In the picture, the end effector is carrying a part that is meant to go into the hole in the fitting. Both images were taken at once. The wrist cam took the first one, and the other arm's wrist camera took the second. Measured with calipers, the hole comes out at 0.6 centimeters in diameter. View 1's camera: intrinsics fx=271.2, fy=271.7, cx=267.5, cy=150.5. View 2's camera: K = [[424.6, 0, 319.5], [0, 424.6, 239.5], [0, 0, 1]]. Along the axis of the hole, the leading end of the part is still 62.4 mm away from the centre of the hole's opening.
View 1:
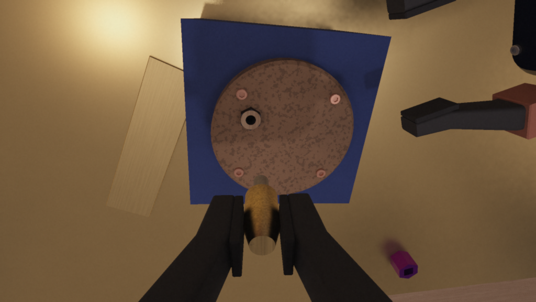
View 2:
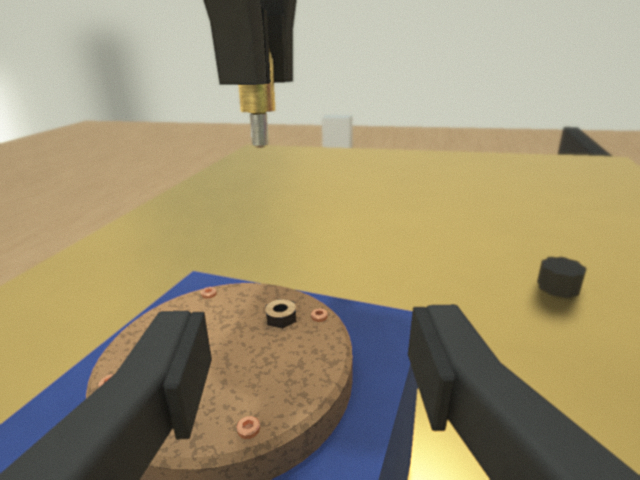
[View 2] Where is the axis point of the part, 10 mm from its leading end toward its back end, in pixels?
(258, 114)

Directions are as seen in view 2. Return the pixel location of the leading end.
(260, 146)

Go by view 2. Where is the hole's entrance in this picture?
(280, 308)

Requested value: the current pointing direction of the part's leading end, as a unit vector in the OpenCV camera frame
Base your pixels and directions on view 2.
[0.02, 0.93, 0.37]

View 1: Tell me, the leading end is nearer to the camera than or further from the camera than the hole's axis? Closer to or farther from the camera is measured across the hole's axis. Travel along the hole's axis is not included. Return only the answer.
further

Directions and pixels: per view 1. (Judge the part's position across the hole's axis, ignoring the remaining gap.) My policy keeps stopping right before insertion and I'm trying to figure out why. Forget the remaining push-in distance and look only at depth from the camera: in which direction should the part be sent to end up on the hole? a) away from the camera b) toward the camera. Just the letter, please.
b

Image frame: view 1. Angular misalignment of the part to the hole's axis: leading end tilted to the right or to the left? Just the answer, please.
right

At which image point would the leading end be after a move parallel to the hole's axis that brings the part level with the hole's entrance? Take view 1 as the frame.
(250, 122)

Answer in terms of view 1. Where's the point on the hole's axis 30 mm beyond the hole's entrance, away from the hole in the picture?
(254, 141)

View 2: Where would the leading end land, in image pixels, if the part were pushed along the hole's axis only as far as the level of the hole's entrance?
(276, 307)

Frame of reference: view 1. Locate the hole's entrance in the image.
(250, 120)

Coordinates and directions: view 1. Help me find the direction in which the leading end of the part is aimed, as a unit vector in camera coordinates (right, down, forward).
[-0.03, -0.45, 0.89]

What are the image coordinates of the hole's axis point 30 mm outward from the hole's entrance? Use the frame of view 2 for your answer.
(273, 238)

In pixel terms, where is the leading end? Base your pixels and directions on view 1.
(261, 180)

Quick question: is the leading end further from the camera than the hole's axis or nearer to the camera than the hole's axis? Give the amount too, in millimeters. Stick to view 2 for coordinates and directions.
0.6 mm further
